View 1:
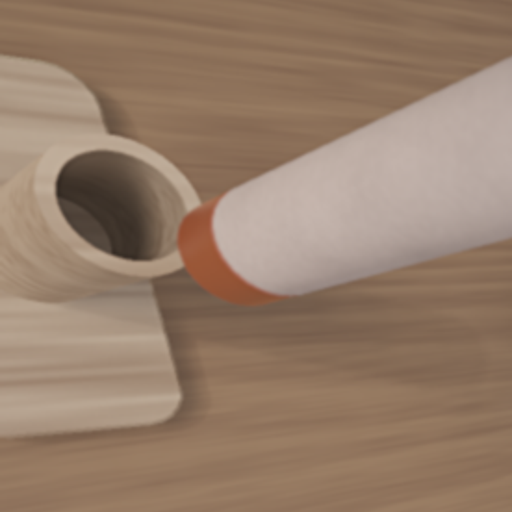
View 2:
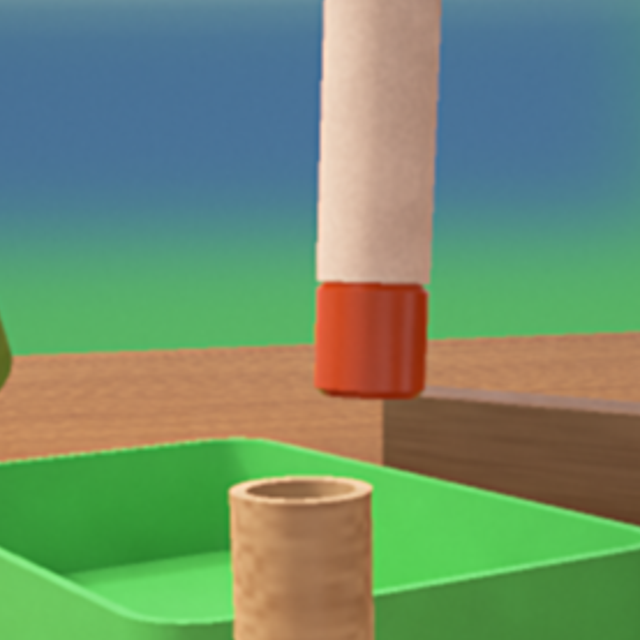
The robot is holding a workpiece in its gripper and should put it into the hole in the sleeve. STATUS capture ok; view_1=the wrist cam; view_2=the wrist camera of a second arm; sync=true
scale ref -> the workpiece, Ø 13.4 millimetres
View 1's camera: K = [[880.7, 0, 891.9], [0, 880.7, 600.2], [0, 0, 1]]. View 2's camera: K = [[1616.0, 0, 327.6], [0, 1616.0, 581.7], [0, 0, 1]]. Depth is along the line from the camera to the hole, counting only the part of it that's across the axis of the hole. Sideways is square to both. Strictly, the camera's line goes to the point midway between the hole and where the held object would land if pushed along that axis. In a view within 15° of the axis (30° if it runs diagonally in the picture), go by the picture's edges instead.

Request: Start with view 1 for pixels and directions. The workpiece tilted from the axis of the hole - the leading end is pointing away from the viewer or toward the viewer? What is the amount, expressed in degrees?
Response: 4.1° toward

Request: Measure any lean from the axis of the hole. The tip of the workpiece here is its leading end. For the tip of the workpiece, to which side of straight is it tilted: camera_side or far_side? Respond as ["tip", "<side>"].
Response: ["tip", "camera_side"]

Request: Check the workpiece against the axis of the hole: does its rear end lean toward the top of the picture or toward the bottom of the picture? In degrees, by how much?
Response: 1.1° up

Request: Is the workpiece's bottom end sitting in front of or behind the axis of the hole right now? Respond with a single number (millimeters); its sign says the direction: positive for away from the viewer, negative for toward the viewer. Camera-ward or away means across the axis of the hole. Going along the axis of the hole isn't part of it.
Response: +4.2

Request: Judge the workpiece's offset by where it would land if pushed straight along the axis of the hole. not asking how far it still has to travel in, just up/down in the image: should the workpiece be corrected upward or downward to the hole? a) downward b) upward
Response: b

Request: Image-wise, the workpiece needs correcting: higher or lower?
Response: Higher
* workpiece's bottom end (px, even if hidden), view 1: (234, 255)
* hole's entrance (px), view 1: (124, 206)
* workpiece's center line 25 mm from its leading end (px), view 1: (315, 226)
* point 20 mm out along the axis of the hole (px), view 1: (167, 185)
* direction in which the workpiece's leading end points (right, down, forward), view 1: [-0.82, -0.08, 0.57]
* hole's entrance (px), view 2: (300, 489)
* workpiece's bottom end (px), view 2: (369, 396)
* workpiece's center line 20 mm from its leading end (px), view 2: (375, 226)
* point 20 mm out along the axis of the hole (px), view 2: (297, 329)
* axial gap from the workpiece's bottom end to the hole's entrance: 12.3 mm
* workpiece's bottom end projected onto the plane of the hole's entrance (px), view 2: (370, 496)
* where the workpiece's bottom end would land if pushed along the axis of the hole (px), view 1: (206, 263)
